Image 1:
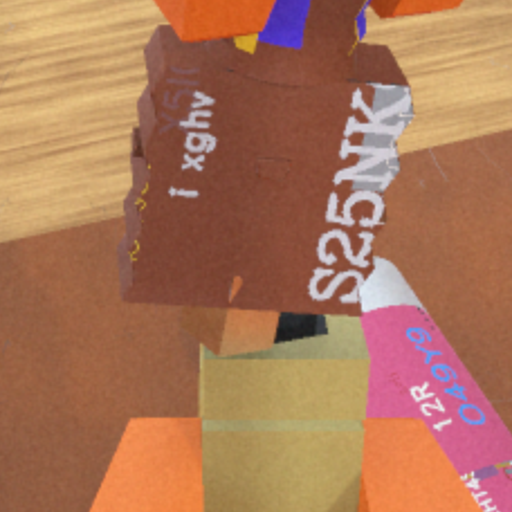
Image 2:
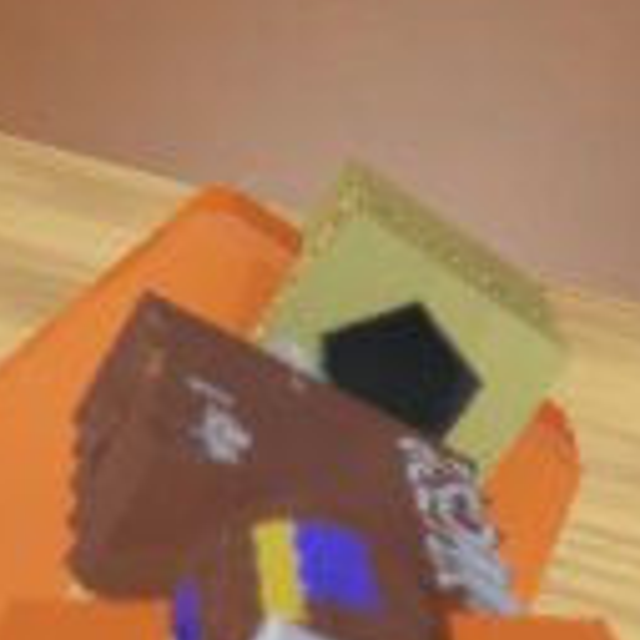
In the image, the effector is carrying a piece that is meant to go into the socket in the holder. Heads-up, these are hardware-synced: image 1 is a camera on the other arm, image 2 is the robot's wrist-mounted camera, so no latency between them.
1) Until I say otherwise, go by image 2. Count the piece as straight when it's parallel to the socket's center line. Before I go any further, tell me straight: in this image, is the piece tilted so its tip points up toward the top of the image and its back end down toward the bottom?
Yes
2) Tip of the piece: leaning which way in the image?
Left
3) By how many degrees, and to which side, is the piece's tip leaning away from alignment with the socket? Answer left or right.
4 degrees, left
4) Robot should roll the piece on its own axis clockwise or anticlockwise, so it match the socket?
clockwise
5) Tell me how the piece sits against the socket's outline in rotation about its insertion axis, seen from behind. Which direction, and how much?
Counterclockwise, 5 degrees
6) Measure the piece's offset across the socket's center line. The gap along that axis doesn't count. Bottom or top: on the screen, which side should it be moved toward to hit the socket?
top
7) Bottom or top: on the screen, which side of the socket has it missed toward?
bottom
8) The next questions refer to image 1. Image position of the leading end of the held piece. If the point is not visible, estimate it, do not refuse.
(228, 329)
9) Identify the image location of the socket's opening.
(280, 316)
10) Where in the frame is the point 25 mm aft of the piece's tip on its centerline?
(280, 59)
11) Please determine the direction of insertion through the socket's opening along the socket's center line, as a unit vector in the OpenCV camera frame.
[0.00, 0.91, 0.42]
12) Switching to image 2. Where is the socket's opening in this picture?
(393, 385)
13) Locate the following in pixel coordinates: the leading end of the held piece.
(270, 408)
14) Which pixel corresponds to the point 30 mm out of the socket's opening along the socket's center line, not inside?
(413, 531)
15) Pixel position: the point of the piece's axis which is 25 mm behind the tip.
(300, 607)
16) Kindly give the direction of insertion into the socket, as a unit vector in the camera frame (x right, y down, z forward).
[0.05, -0.08, 1.00]
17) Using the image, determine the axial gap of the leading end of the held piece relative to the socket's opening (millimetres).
1 mm
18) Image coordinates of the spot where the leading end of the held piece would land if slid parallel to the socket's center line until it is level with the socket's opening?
(271, 402)
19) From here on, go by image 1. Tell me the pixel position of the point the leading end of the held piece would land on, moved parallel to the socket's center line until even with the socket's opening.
(227, 344)
